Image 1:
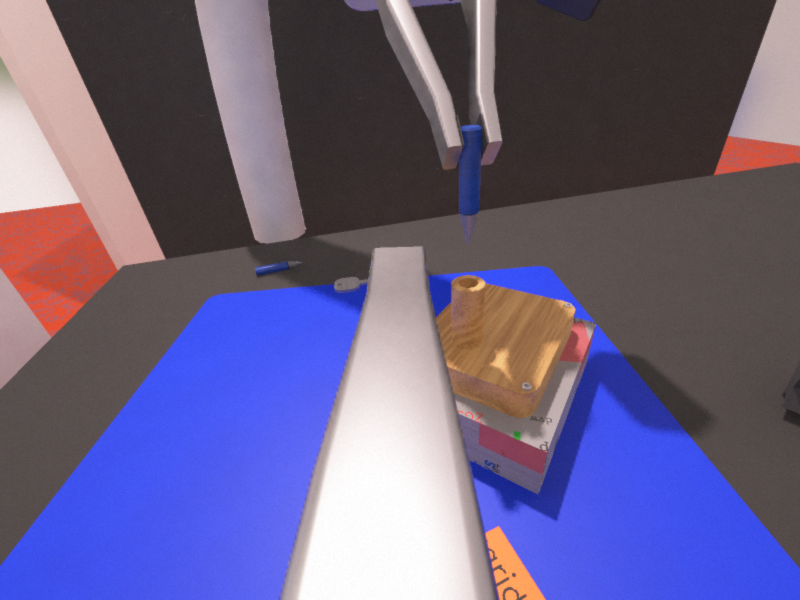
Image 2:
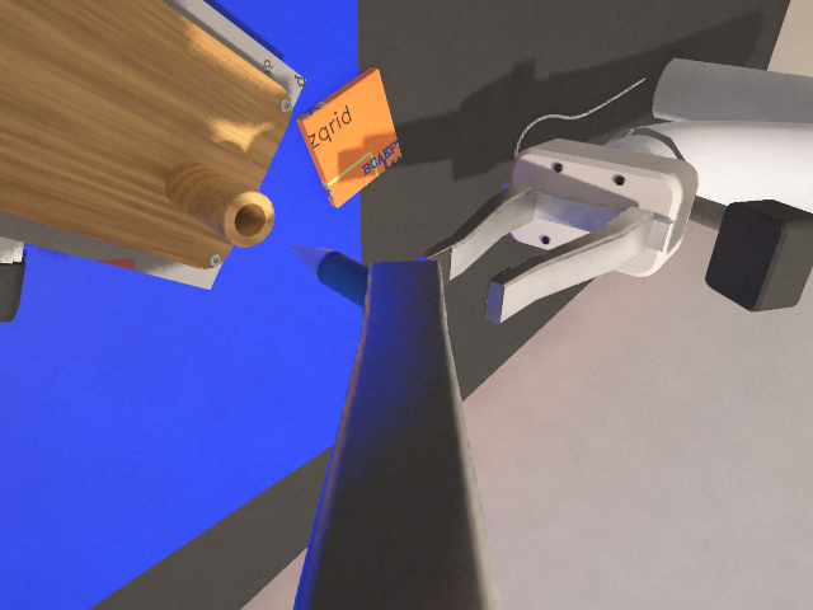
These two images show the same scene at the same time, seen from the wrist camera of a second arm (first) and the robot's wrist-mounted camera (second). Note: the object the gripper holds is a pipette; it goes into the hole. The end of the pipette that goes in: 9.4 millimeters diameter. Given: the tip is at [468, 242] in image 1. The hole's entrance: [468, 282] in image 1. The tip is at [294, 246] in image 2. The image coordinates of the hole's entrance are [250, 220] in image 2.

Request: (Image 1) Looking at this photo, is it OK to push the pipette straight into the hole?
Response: Yes. It's lined up and straight, so slide it straight in.
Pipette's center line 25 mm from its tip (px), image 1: [469, 194]
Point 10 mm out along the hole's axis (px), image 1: [468, 266]
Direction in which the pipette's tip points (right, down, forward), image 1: [0.08, 0.84, 0.54]
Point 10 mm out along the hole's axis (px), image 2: [267, 230]
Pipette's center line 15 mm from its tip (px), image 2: [326, 265]
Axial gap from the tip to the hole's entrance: 23.8 mm
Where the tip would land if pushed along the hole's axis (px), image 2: [250, 221]
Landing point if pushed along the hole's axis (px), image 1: [467, 282]
